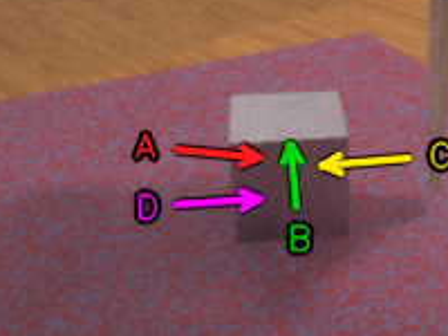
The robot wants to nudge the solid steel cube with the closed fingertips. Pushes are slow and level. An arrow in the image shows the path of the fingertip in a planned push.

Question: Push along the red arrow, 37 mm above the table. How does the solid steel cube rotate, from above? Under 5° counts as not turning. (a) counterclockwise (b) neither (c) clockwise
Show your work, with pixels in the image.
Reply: The push goes from [176, 149] to [259, 157].
In the image, it goes mostly right.
The center of mass is at [289, 164]. Projected to the push's height, it's at [287, 132].
The push's line passes below the center of mass.
Pushing right, below the center of mass, turns it counterclockwise.
Answer: a
